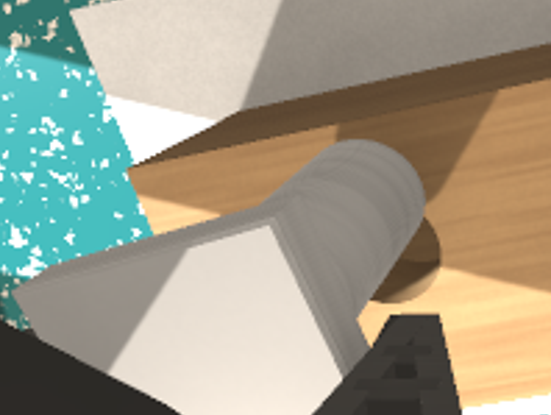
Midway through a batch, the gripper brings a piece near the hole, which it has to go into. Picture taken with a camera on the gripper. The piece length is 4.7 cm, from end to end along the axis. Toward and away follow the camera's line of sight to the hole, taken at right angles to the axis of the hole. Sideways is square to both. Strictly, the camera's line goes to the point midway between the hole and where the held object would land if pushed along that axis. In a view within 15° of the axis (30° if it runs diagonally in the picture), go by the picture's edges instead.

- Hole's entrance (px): [382, 250]
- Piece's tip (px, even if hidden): [367, 193]
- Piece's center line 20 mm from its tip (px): [314, 253]
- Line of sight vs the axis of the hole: 32°
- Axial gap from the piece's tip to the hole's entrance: 3 mm
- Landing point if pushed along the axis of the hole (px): [376, 185]

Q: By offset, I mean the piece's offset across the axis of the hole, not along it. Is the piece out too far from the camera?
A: No

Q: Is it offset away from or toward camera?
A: Toward

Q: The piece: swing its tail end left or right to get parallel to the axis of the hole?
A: Left

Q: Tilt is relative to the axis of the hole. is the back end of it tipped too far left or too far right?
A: right
